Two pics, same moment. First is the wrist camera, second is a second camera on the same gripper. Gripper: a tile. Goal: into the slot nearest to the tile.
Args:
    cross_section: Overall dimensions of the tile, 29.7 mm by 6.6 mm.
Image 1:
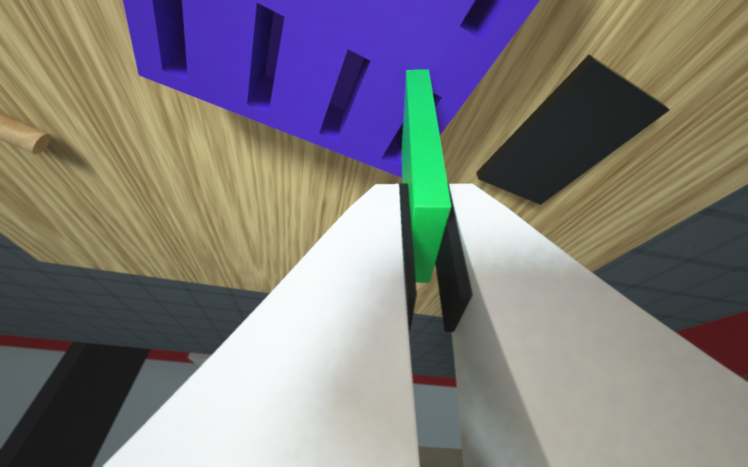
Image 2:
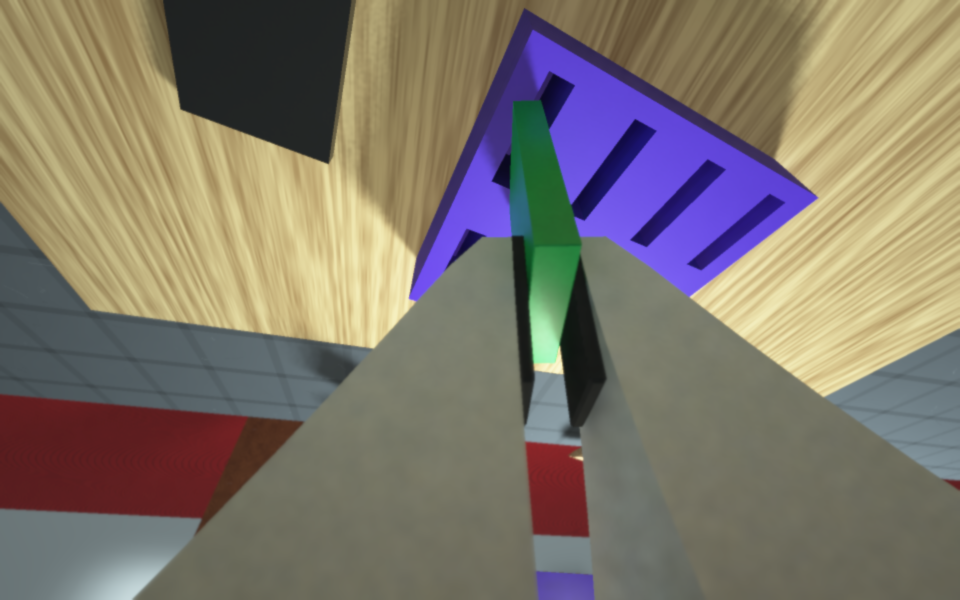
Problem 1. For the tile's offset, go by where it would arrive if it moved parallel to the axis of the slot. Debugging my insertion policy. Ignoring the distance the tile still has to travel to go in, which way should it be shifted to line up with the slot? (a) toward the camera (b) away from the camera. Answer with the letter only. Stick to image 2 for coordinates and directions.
a
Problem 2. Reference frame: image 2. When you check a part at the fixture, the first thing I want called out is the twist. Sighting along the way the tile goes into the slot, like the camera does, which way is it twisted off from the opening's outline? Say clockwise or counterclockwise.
counterclockwise
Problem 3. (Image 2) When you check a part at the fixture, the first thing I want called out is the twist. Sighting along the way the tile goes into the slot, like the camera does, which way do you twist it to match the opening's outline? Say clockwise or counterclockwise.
clockwise
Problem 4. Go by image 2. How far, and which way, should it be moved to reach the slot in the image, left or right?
2.5 mm right
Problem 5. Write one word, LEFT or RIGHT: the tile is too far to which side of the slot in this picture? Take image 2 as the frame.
LEFT
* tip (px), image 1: (413, 116)
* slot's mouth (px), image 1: (408, 131)
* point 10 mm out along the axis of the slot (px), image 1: (409, 148)
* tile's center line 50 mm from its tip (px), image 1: (422, 235)
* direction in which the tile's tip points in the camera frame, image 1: [0.04, -0.80, 0.60]
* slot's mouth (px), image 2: (529, 138)
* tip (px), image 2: (523, 159)
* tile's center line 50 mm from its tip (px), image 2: (543, 295)
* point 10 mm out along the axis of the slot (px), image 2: (532, 156)
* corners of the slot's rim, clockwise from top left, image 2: (549, 70), (575, 85), (513, 190), (491, 181)
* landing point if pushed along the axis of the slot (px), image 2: (523, 159)
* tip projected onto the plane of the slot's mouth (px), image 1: (413, 115)
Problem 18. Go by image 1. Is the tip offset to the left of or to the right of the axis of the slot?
right
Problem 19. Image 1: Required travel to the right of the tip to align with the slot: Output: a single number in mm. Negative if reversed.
-1.9
